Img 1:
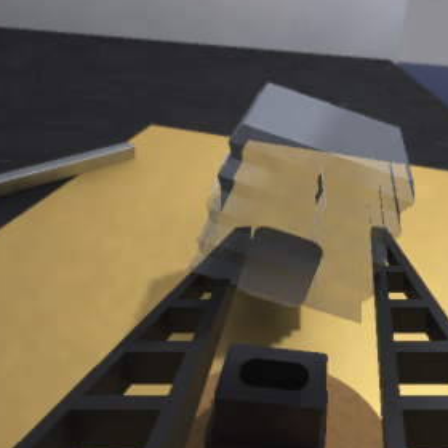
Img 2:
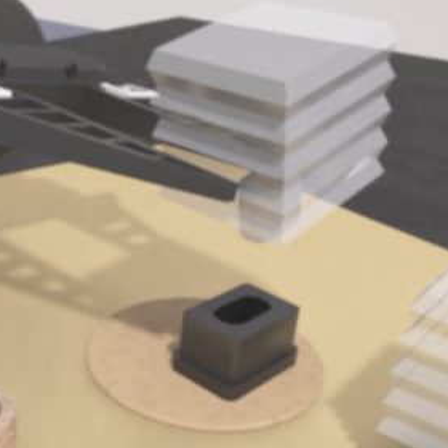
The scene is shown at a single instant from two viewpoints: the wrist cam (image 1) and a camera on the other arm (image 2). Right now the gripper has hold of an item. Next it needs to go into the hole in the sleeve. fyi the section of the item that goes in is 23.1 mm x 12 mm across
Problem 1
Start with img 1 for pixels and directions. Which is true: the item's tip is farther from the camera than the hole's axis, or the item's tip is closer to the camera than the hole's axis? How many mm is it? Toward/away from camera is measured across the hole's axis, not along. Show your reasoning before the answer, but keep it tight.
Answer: Img 1: lower end at [271, 289], hole at [274, 374]
Img 2: lower end at [270, 226], hole at [242, 310]
Let g be the gap along the axis, d the offset away from img 1's camera, and s the offset to the right in img 1
s ≈ -4.0 mm
In img 1 it looks 24.4 mm out along the axis: 0.73 g + 0.68 d + 0.01 s = 24.4
In img 2 it looks 27.8 mm out along the axis: 0.88 g - 0.24 d - 0.41 s = 27.8
Solving: g = 30.6 mm, d = 3.1 mm
Answer: 3.1 mm farther

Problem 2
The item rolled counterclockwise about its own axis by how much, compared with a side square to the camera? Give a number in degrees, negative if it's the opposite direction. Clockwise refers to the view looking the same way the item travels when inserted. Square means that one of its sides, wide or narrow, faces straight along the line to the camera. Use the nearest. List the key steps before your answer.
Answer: Across its lower end, its midline runs from [239, 279] to [302, 299]
Square to the camera, that would run from [240, 278] to [302, 301]
So it's rolled about 5° counterclockwise
Answer: +5

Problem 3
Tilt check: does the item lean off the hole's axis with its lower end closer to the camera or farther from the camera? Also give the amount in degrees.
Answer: 1° farther
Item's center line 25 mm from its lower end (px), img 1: [295, 225]
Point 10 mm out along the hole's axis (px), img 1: [277, 349]
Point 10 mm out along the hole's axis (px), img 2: [246, 283]
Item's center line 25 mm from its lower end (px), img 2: [270, 154]
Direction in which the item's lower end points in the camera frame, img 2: [0.09, 0.78, 0.62]
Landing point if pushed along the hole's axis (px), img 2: [256, 309]
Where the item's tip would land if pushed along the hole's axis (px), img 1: [263, 366]

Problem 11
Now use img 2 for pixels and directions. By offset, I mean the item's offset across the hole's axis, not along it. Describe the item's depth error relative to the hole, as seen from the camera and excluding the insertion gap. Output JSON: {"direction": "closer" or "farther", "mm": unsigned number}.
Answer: {"direction": "farther", "mm": 1.9}

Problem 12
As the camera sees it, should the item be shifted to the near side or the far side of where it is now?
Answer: the near side
